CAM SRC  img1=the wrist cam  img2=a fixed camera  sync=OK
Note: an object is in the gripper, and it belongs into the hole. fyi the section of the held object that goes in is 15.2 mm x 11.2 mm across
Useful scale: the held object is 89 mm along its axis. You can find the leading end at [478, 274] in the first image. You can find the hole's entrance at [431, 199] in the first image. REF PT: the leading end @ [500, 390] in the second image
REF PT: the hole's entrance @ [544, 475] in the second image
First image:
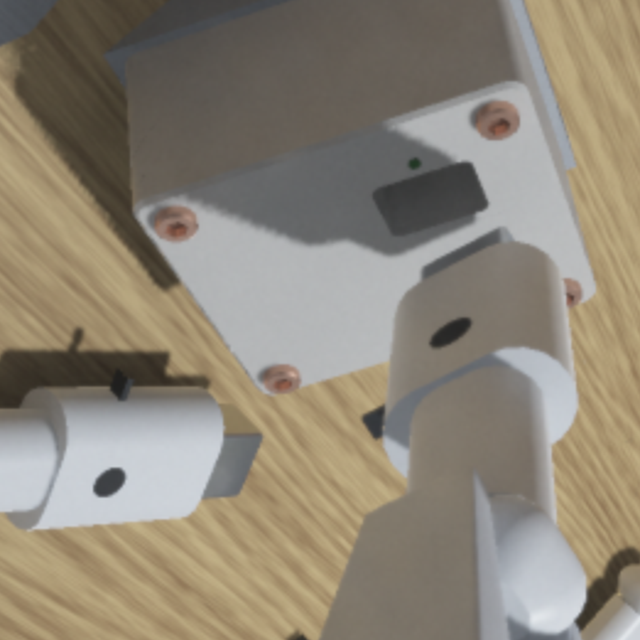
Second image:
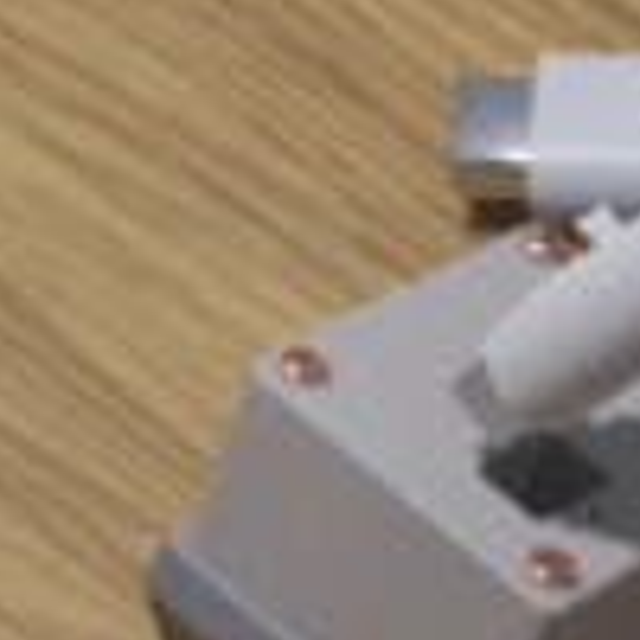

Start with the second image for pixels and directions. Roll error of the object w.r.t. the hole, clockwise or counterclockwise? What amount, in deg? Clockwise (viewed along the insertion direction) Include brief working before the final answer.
Across its leading end, its midline runs from [474, 357] to [525, 422]
Matched to the hole, that would run from [479, 354] to [521, 426]
So it's rolled about 11° counterclockwise
Answer: Counterclockwise, 11 degrees
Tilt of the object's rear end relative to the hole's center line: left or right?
Right
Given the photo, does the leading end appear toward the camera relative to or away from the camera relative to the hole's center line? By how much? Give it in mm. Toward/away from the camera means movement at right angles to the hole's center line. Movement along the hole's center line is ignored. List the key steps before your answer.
The second image: leading end at [500, 390], hole at [544, 475]
The first image: leading end at [478, 274], hole at [431, 199]
Let g be the gap along the axis, d the offset away from the second image's camera, and s the offset to the right in the second image
s ≈ -9.4 mm
In the second image it looks 7.9 mm out along the axis: 0.79 g + 0.61 d + 0.01 s = 7.9
In the first image it looks 5.1 mm across the axis (right is positive): -0.81 d - 0.59 s = 5.1
Solving: g = 9.7 mm, d = 0.6 mm
Answer: Away, 0.6 mm
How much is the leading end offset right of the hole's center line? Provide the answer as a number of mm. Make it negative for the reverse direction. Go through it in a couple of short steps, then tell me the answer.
Leading end at [500, 390], hole at [544, 475]
Gap along the axis ≈ 9.7 mm
Pushed straight in, it lands at [478, 446]
Its miss has a component of 72.4 px left
Scale that way ≈ 7.72 px/mm
Offset = 72.4 / 7.72 = 9.4 mm
Answer: -9.4
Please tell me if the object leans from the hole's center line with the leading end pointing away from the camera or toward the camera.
Away
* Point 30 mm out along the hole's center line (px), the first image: [461, 355]
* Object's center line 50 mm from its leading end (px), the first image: [479, 436]
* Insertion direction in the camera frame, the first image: [-0.15, -0.82, 0.55]
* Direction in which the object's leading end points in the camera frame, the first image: [0.01, -0.50, 0.87]
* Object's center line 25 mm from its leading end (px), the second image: [622, 310]
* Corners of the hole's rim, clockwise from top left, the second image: [471, 469], [548, 426], [616, 480], [539, 525]
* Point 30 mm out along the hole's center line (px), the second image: [615, 299]
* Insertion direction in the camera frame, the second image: [-0.34, 0.80, 0.50]
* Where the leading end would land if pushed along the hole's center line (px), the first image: [469, 226]
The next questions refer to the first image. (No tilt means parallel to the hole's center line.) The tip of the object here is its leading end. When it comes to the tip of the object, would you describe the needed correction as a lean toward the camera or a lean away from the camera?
Toward
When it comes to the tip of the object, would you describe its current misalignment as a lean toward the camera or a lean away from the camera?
Away
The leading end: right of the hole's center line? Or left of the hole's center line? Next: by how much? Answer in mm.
Right, 4.9 mm
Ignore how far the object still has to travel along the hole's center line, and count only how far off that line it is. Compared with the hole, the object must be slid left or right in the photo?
Left
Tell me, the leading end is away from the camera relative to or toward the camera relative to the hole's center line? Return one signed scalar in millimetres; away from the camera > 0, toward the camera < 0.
8.0
